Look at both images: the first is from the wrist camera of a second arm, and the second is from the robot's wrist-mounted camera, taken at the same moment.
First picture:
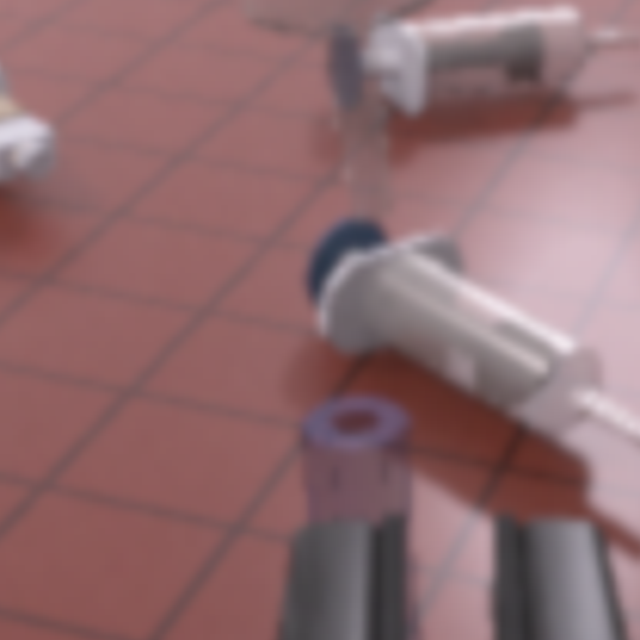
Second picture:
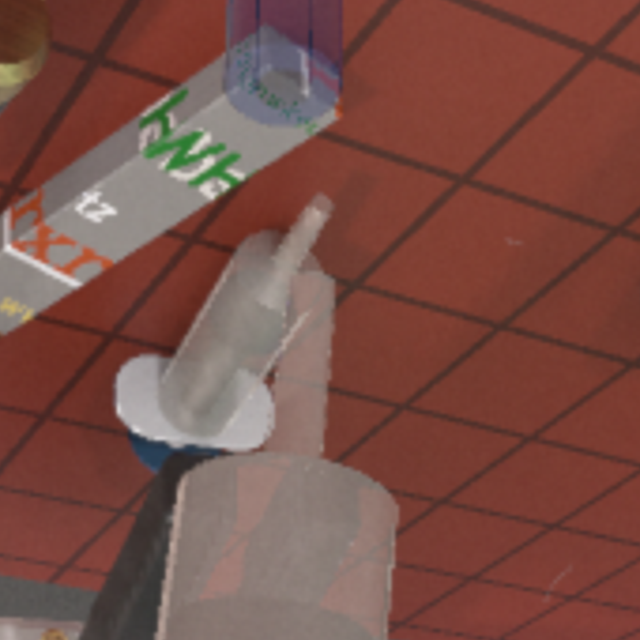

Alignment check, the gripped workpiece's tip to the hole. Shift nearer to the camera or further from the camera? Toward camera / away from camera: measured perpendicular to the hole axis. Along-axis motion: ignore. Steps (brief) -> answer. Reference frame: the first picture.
The first picture: tip at x=372, y=211, hole at x=355, y=421
The second picture: tip at x=312, y=284, hole at x=282, y=89
Let g be the gap along the axis, d the offset away from the first picture's camera, and s the offset to the right in the first picture
s ≈ 2.9 mm
In the first picture it looks 20.6 mm out along the axis: 0.87 g + 0.48 d = 20.6
In the second picture it looks 16.8 mm out along the axis: 0.74 g - 0.66 d + 0.11 s = 16.8
Solving: g = 23.1 mm, d = 1.0 mm
Answer: Nearer

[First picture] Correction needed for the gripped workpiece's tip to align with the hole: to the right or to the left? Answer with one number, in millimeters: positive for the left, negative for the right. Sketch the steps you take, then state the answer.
Tip at x=372, y=211, hole at x=355, y=421
Gap along the axis ≈ 23.1 mm
Pushed straight in, it lands at x=382, y=416
Its miss has a component of 27.1 px to the right
Scale that way ≈ 9.43 px/mm
Offset = 27.1 / 9.43 = 2.9 mm
Answer: 2.9

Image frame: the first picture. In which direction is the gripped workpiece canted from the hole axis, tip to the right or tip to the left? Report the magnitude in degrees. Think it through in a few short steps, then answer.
Tip at x=372, y=211
10 mm back along its center line: x=359, y=116
If it were straight, that would be at x=368, y=113
The difference has a component of 8.8 px to the left
At about 10.34 px/mm, that's 8.8 / 10.34 = 0.9 mm
Its rear end leans asin(0.9 / 10) = 5° that way, so its tip points to the right
Answer: Right, 5 degrees
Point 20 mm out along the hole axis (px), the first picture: x=345, y=245
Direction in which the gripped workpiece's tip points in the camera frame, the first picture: [0.12, 0.79, 0.60]
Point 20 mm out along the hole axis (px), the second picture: x=280, y=258
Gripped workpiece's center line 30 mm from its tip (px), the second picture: x=276, y=591
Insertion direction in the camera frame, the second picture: [0.03, -0.90, 0.43]
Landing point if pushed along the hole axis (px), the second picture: x=313, y=86
